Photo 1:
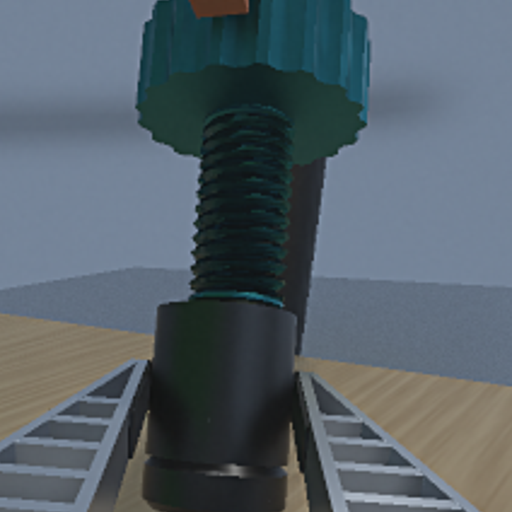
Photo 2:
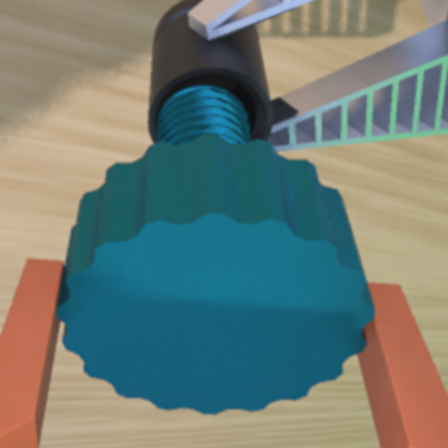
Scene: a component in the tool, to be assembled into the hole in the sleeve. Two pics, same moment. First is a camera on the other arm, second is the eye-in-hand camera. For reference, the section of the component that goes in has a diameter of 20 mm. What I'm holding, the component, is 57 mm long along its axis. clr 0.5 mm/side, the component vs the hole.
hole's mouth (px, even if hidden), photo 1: (226,313)
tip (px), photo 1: (235,307)
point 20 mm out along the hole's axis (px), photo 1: (233,216)
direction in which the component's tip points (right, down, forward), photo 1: [-0.08, 0.99, -0.13]
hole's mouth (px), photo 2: (210,123)
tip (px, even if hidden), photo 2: (201,122)
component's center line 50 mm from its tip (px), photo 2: (210,295)
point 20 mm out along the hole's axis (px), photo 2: (213,180)
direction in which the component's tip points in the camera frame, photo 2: [0.06, -0.66, 0.75]
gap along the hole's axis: 1.6 mm
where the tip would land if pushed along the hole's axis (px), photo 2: (201,118)
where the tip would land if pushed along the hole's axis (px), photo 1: (234,315)
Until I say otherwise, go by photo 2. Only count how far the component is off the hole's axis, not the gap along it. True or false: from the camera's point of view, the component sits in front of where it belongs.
True
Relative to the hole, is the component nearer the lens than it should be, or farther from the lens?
Nearer
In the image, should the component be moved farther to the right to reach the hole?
Yes
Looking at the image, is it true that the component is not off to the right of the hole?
Yes
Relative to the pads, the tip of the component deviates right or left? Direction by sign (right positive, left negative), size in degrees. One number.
0
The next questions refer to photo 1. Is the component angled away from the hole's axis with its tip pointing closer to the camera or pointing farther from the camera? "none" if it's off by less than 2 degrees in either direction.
none
